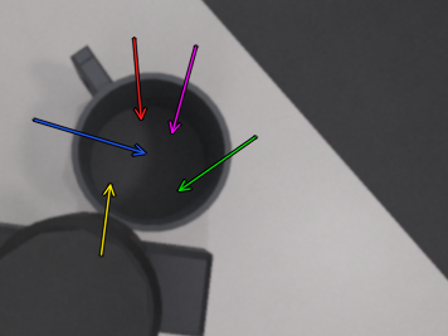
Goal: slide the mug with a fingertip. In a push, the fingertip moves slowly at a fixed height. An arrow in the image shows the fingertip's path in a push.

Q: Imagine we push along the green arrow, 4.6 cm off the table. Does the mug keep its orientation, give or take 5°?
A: No.
